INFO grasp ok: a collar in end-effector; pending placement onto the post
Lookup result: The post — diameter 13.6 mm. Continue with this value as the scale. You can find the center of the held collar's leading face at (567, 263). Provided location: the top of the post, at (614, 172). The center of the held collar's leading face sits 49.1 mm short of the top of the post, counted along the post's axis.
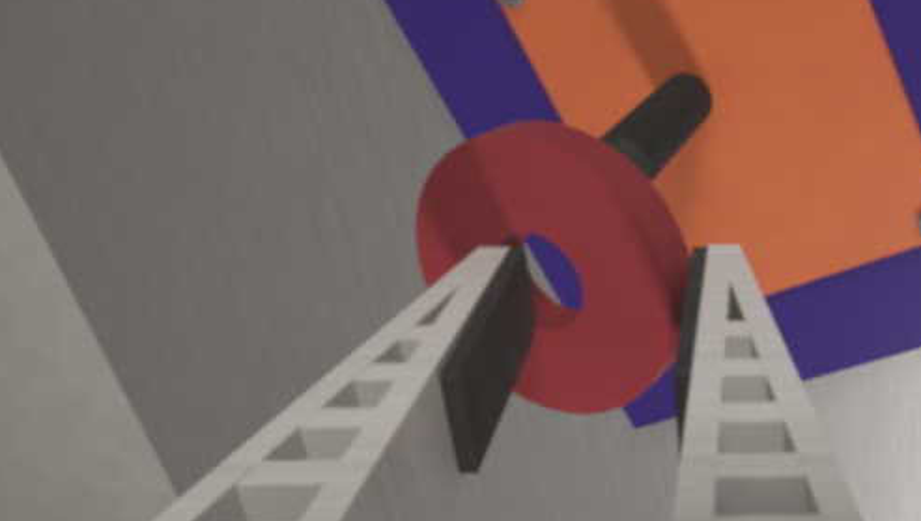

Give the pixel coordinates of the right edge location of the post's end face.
(637, 173)
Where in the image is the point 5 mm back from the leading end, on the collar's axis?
(546, 276)
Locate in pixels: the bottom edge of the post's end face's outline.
(616, 194)
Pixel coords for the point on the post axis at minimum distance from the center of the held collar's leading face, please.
(504, 282)
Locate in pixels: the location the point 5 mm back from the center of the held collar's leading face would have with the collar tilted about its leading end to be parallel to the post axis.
(553, 278)
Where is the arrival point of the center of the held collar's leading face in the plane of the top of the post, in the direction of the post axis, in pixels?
(664, 155)
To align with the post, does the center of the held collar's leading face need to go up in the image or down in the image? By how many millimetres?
down, 4.1 mm
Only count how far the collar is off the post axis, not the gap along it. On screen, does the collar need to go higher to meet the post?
No
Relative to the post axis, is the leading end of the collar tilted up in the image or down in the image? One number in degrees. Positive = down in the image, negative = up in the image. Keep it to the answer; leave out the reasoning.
+0.9
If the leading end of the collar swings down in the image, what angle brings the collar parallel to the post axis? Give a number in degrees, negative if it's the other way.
-0.9
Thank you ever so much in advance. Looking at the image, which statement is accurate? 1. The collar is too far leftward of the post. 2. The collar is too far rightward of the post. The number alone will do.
2
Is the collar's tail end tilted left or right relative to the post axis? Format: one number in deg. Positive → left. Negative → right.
+13.0
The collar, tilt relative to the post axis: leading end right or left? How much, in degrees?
right, 13.0°
